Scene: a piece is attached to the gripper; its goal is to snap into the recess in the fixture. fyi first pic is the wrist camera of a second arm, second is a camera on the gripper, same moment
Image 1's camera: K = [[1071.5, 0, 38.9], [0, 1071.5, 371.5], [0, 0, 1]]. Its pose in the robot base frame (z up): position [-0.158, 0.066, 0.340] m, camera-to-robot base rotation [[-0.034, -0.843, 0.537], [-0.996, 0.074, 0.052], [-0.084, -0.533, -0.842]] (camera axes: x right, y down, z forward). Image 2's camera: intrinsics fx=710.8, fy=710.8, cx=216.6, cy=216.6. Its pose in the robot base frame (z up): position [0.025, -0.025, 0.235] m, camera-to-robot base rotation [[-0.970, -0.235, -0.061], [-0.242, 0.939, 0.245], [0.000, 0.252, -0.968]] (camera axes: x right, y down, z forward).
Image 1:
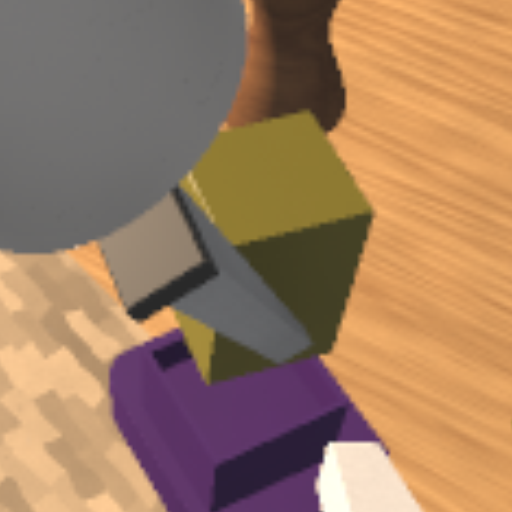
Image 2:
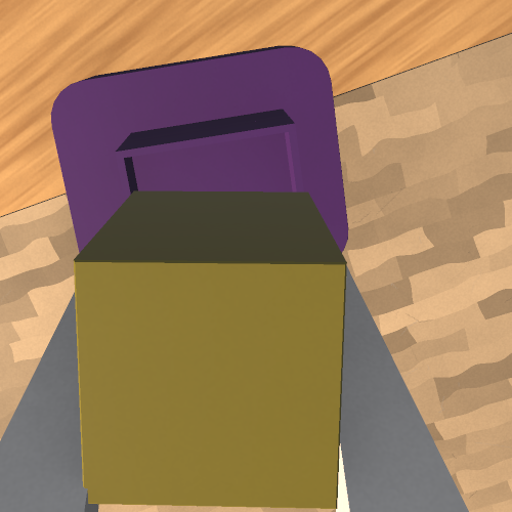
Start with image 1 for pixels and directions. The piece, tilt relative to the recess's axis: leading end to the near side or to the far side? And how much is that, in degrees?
near side, 3°
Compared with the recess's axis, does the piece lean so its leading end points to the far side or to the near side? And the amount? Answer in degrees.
near side, 3°
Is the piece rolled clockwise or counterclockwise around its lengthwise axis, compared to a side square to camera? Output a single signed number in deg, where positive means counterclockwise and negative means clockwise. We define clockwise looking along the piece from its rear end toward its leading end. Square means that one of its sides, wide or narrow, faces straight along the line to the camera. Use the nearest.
+30
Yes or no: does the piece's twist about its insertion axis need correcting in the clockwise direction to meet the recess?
No
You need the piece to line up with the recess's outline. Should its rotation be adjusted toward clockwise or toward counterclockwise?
It should be adjusted toward counterclockwise.
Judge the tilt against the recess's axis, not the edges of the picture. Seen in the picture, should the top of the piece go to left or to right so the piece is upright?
left
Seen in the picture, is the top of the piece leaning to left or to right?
right
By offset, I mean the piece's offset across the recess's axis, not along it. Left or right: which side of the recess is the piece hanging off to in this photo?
left
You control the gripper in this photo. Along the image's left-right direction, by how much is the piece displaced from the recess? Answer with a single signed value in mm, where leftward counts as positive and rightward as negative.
+2.0 mm
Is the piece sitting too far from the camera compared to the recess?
No
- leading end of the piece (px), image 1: (244, 318)
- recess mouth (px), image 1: (243, 376)
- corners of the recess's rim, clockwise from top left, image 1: (150, 352), (266, 300), (340, 400), (218, 457)
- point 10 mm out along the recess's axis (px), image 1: (245, 358)
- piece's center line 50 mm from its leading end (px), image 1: (267, 190)
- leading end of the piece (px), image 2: (220, 275)
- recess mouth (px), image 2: (218, 224)
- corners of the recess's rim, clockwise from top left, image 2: (123, 157), (288, 131), (309, 288), (153, 311)
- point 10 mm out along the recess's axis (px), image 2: (218, 235)
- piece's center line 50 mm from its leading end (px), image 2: (210, 373)
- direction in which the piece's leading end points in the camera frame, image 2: [0.03, -0.20, 0.98]
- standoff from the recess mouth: 32.0 mm
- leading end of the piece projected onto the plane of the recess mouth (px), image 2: (220, 233)
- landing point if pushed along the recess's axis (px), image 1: (236, 379)
